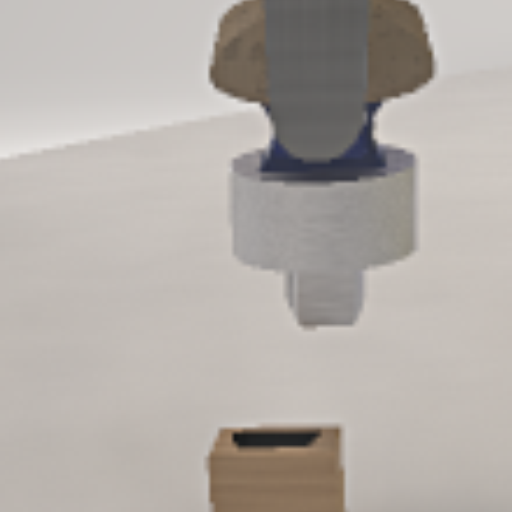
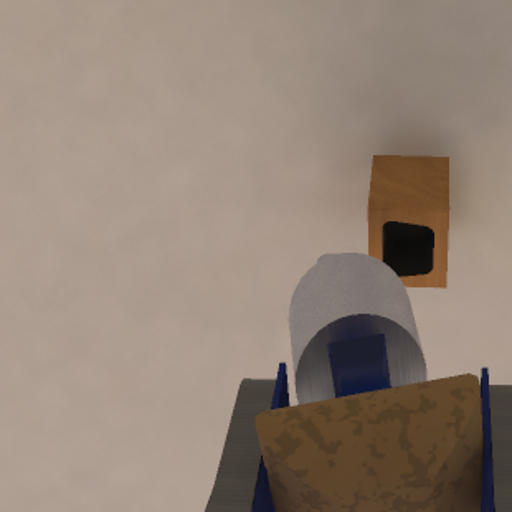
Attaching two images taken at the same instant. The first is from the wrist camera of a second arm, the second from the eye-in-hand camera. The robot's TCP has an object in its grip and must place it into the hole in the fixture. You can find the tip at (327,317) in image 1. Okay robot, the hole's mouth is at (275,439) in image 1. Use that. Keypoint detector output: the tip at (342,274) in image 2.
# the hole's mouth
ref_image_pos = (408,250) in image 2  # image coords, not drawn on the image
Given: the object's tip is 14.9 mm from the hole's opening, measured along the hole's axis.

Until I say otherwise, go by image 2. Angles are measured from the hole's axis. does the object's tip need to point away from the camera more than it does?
no

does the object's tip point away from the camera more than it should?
yes

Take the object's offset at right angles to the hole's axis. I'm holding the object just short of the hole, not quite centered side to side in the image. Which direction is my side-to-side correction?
Rightward.

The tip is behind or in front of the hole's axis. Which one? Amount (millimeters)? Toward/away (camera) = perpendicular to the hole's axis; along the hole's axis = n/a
in front, 6.5 mm

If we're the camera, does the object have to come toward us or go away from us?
away from us

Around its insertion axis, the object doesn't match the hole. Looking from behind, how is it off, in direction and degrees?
Counter-clockwise by 4.8°

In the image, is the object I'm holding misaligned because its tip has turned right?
No
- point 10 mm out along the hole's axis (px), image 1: (271,368)
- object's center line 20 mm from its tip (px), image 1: (323,184)
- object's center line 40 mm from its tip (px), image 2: (379,482)
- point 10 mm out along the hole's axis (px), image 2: (406,289)
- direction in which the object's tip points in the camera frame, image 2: [-0.18, -0.53, 0.83]
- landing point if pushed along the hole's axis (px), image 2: (350,215)
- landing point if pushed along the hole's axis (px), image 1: (331,418)

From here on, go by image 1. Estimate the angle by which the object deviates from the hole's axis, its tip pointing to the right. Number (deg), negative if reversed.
0.1

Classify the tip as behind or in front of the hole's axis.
behind
